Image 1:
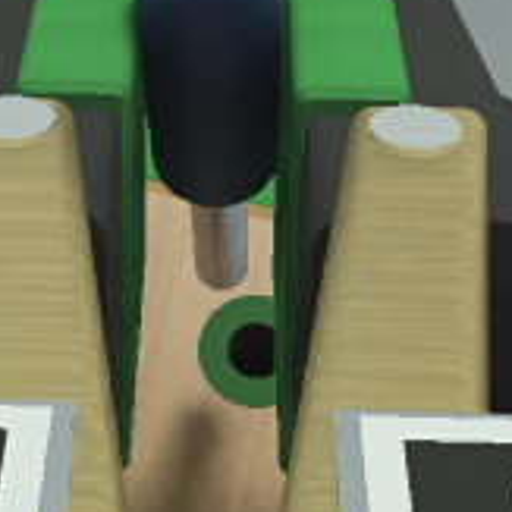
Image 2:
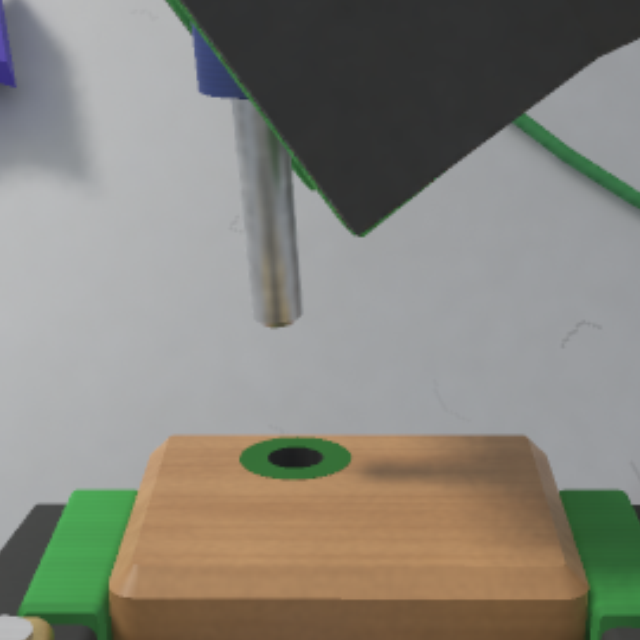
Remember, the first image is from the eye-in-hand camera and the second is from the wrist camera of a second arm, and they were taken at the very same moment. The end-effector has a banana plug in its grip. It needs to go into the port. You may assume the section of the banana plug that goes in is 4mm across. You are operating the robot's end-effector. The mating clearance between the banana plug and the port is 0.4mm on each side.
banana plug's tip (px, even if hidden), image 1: (222, 269)
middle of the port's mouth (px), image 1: (256, 350)
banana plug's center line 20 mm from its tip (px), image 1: (215, 135)
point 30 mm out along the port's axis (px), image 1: (270, 198)
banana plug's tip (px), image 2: (278, 321)
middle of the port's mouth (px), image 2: (295, 457)
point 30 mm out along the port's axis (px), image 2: (290, 86)
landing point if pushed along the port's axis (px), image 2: (281, 473)
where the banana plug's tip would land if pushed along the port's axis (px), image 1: (219, 328)

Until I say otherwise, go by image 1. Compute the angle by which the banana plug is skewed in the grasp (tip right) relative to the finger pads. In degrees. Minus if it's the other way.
2

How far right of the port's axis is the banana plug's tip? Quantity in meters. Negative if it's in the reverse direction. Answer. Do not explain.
-0.0030

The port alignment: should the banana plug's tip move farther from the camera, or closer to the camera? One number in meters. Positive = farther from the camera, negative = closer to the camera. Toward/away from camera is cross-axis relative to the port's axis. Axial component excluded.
-0.0016

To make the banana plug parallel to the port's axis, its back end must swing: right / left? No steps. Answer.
right

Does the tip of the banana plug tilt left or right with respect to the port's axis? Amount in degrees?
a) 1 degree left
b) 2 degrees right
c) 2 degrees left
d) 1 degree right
b

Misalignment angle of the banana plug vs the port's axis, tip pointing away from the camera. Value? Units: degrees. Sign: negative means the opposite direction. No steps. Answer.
-4

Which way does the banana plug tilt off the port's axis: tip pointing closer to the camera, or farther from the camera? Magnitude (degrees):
4 degrees closer

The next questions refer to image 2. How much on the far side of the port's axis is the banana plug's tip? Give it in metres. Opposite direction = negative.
-0.0032

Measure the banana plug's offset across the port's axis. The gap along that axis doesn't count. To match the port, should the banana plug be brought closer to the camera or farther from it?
Farther

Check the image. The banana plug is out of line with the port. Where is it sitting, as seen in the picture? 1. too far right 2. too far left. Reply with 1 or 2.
2

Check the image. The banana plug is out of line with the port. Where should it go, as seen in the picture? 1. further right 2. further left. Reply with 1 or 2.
1

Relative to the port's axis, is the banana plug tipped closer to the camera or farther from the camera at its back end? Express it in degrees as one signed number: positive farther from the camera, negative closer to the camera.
-3

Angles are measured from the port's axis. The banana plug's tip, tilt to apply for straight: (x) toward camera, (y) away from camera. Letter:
x
